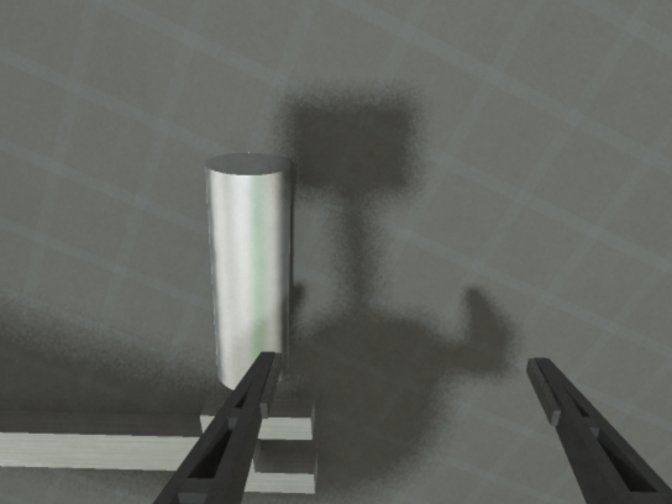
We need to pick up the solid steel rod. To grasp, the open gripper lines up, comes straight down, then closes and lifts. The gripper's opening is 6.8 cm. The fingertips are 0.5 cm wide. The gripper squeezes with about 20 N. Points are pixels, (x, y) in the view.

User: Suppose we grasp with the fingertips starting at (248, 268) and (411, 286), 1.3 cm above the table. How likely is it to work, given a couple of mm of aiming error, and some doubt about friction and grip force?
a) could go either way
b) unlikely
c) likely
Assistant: b
